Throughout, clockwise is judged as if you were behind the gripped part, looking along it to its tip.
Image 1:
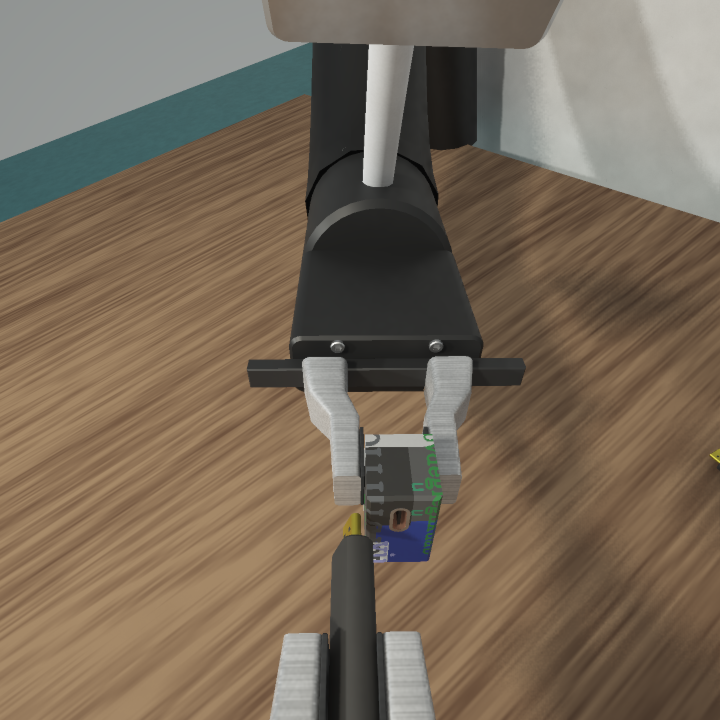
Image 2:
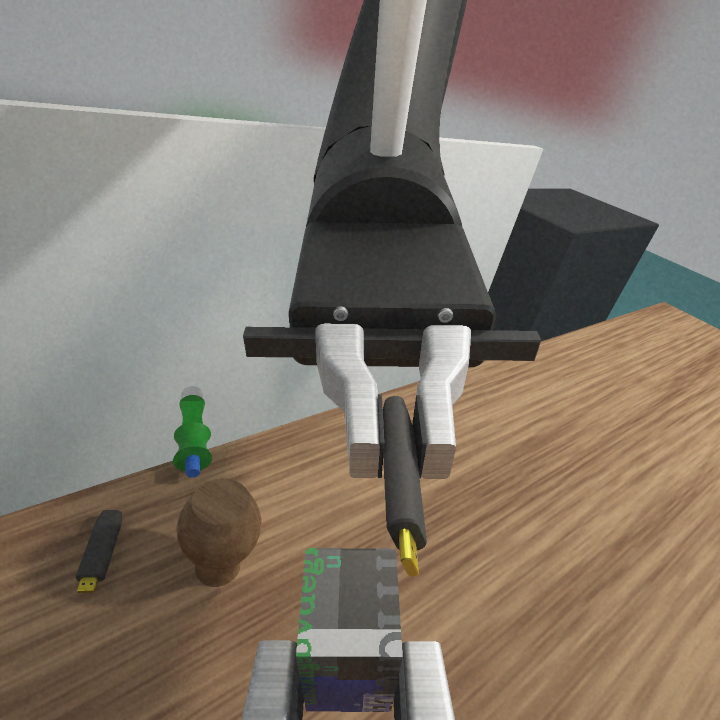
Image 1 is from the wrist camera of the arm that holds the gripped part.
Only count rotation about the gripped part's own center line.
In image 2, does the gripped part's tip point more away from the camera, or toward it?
toward

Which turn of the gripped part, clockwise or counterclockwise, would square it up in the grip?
counterclockwise
